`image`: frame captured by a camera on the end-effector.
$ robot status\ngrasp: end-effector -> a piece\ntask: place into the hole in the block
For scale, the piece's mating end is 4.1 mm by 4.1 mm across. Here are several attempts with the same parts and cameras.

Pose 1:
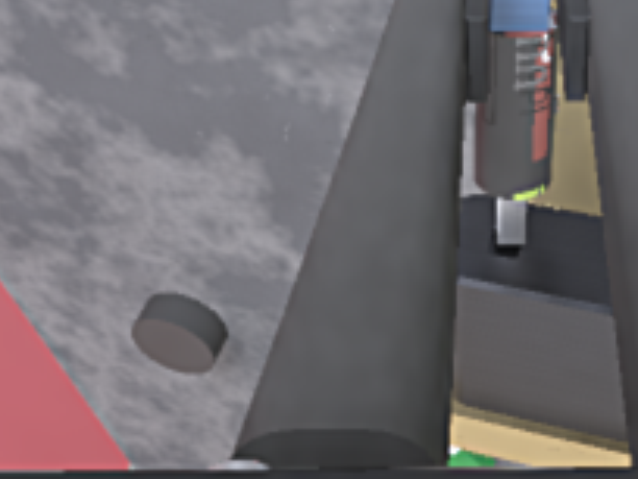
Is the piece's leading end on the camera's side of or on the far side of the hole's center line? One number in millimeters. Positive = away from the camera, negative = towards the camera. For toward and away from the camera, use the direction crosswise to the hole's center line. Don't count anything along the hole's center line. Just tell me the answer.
0.9
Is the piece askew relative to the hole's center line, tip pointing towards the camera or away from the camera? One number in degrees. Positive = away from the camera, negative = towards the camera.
-10
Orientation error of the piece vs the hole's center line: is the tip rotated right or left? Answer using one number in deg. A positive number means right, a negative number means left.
-4
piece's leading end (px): (510, 235)
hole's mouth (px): (505, 242)

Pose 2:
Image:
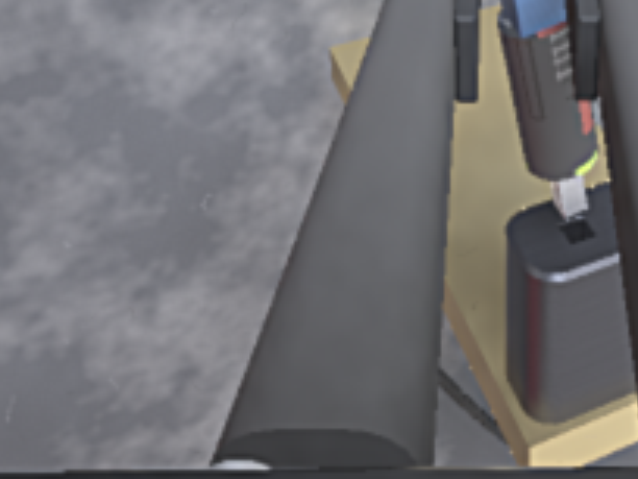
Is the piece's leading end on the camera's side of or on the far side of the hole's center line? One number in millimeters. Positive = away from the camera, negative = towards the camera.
-2.8
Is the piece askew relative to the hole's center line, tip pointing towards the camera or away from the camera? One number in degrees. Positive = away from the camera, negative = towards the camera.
5
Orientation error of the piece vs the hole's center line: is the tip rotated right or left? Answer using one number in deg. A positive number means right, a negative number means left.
8
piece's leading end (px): (570, 204)
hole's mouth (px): (577, 230)

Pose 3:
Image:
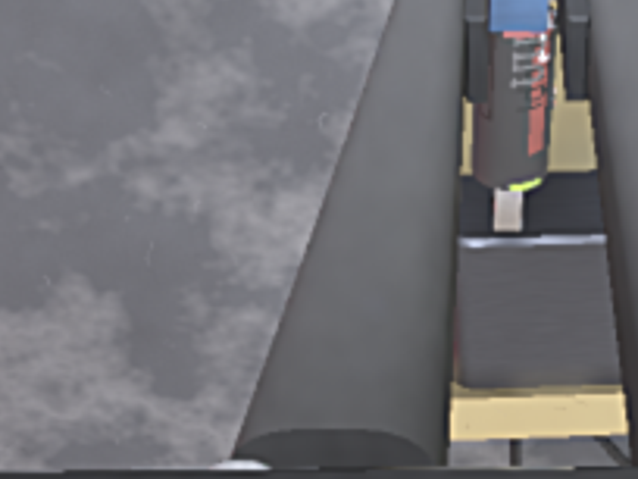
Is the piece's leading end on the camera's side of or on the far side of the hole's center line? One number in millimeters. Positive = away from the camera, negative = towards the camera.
-9.2
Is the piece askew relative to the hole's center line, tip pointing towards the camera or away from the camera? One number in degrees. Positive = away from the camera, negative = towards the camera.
1
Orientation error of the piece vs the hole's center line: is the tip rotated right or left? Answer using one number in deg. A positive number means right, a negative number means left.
-2
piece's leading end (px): (506, 221)
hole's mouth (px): (506, 205)

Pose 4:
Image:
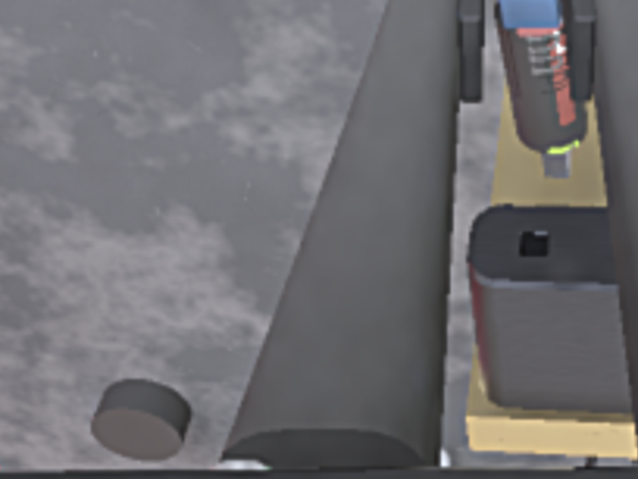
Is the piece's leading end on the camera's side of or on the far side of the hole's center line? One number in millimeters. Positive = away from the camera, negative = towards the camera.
7.4
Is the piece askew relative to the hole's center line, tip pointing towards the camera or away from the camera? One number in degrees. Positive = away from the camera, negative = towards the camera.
7
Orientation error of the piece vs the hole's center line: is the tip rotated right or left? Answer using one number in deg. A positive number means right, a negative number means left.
4
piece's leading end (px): (558, 167)
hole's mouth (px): (534, 244)

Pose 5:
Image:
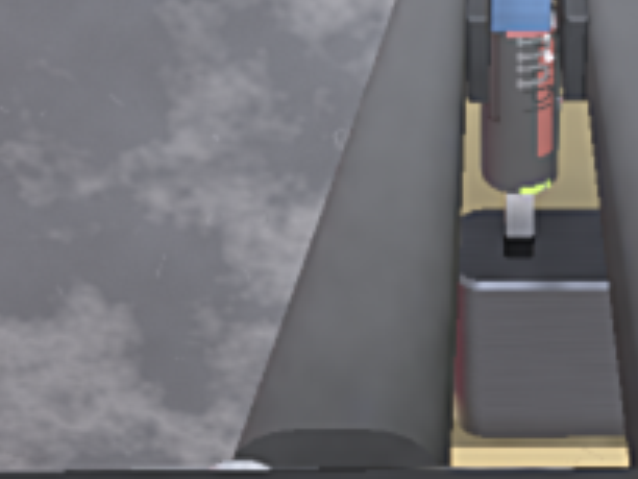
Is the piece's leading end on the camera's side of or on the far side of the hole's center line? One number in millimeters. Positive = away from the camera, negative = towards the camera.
0.0
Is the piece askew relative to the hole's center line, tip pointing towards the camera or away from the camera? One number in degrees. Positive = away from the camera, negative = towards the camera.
0
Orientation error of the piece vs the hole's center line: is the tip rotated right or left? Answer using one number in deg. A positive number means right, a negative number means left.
0
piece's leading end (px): (519, 226)
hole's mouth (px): (519, 245)

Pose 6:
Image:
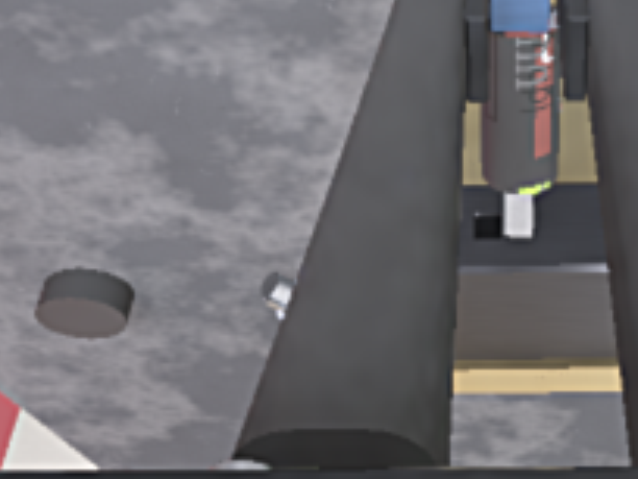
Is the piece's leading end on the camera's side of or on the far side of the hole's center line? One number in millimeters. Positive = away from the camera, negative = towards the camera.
-8.4
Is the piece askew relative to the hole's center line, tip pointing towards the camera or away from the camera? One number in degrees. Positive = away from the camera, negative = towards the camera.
-16
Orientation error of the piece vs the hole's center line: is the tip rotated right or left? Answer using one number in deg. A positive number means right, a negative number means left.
-1
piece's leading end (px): (519, 226)
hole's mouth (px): (487, 226)

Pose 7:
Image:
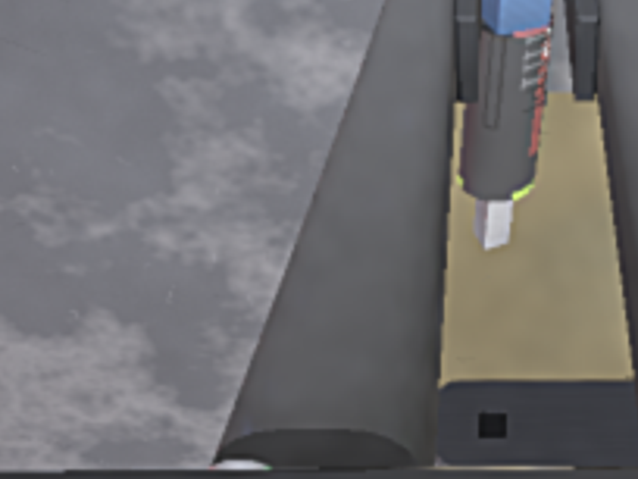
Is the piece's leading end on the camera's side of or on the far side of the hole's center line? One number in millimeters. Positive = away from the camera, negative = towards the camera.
3.4
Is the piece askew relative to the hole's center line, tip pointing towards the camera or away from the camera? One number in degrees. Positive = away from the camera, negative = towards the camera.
-10
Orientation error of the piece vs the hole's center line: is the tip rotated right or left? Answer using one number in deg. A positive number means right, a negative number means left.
-5
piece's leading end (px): (490, 237)
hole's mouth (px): (492, 424)

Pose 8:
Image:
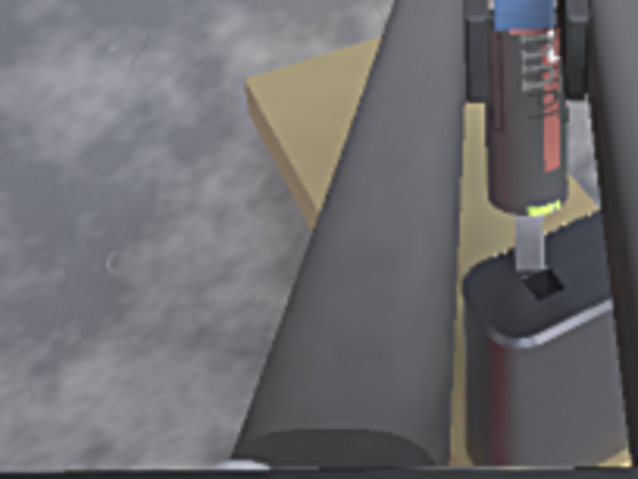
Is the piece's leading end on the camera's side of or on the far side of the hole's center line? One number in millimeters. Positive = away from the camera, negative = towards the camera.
3.4
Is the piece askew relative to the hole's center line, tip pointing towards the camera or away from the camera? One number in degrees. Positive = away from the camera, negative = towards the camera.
-10
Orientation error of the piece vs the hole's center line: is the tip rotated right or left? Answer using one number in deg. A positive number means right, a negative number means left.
2
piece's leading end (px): (529, 261)
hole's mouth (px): (543, 283)
